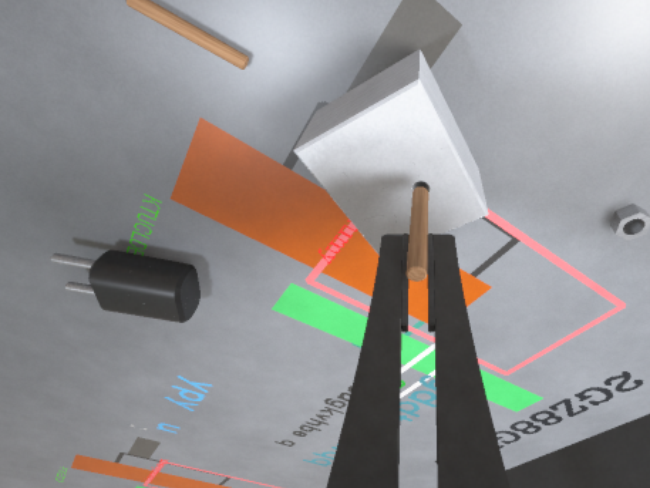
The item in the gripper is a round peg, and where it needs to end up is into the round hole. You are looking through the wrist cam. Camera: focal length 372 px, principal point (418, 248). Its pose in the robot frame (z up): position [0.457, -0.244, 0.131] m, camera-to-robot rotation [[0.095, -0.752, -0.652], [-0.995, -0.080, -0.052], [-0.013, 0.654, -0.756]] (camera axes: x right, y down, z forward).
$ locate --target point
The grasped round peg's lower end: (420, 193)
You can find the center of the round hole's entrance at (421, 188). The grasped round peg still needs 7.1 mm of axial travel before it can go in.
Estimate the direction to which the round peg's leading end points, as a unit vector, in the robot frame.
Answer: [0.00, -0.02, -1.00]

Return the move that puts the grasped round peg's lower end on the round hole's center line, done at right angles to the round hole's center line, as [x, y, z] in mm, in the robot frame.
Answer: [-2.9, -0.4, 0.0]

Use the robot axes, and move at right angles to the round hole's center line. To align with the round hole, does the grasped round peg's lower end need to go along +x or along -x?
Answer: -x

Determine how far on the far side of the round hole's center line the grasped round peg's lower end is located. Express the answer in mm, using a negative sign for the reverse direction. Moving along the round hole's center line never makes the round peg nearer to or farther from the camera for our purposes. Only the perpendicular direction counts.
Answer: -2.9
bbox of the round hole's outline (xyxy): [412, 181, 429, 195]
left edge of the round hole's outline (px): (412, 188)
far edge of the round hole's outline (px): (420, 195)
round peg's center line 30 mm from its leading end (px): (417, 264)
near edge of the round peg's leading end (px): (420, 186)
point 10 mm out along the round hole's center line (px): (420, 207)
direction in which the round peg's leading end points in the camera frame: [0.03, -0.66, 0.75]
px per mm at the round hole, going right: 3.2
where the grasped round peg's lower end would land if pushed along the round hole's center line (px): (420, 180)
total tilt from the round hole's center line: 1.1°
